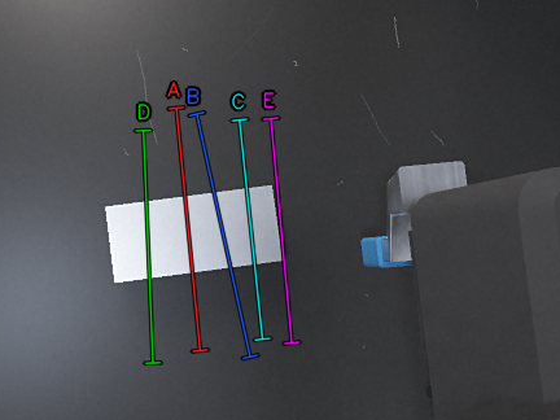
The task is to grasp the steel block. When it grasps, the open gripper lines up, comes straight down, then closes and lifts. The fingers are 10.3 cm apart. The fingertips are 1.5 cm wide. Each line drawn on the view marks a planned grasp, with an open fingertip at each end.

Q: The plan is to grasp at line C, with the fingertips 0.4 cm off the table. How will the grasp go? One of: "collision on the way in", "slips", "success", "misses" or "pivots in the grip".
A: success
